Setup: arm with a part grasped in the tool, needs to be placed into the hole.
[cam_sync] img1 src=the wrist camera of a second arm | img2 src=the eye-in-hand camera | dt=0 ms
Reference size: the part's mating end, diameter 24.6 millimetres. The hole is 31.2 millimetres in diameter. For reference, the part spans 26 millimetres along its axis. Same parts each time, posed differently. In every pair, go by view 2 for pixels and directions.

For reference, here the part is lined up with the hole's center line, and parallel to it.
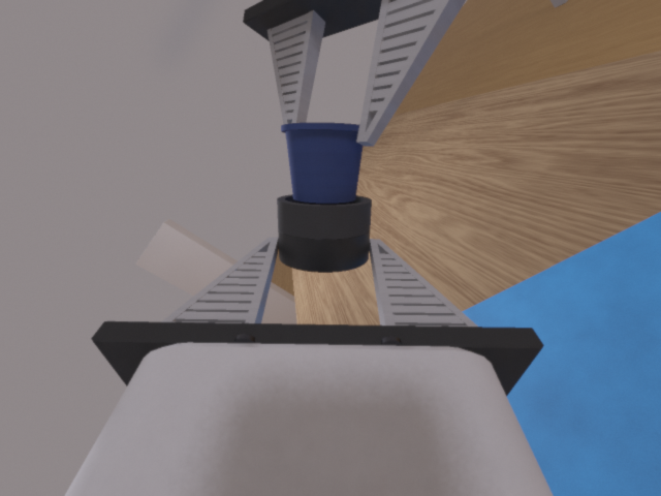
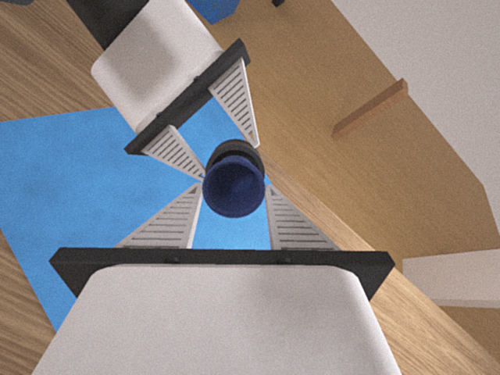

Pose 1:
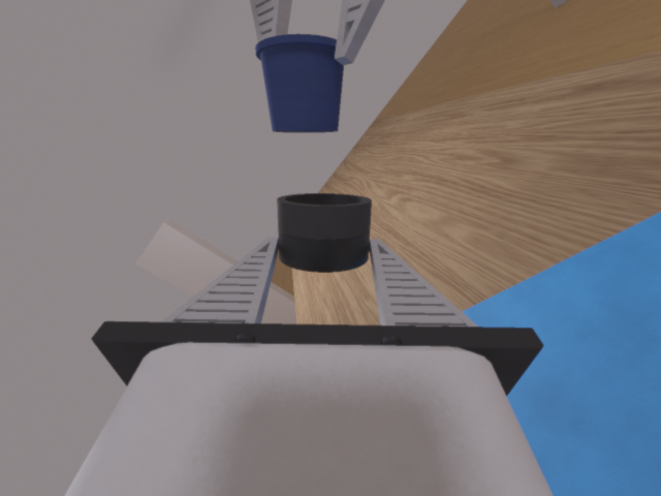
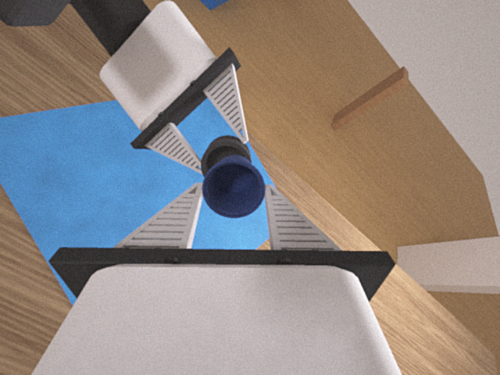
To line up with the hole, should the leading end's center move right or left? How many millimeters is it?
Left, 6.4 mm
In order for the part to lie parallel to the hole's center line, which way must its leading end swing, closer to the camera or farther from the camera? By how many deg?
Closer, 2°
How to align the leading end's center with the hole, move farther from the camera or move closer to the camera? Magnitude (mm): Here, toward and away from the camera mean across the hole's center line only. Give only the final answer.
Farther, 4.4 mm
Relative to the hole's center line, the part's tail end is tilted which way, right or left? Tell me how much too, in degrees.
0°
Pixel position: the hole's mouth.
(226, 167)
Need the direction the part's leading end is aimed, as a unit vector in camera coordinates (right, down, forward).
[-0.04, -0.37, 0.93]

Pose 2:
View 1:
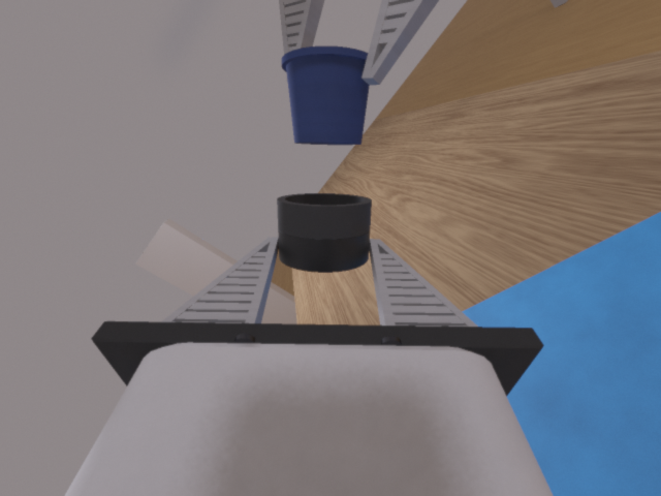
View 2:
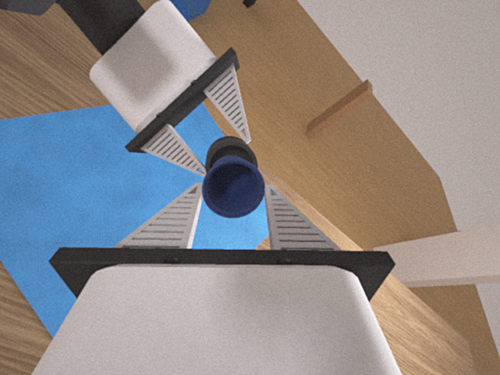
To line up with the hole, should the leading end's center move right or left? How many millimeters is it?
Right, 2.0 mm
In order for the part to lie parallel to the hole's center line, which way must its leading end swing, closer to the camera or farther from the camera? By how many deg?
0°
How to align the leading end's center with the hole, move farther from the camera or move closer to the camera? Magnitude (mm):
Farther, 1.4 mm
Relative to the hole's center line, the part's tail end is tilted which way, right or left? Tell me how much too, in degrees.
0°
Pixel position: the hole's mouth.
(231, 167)
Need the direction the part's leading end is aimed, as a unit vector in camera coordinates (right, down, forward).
[-0.15, -0.35, 0.92]
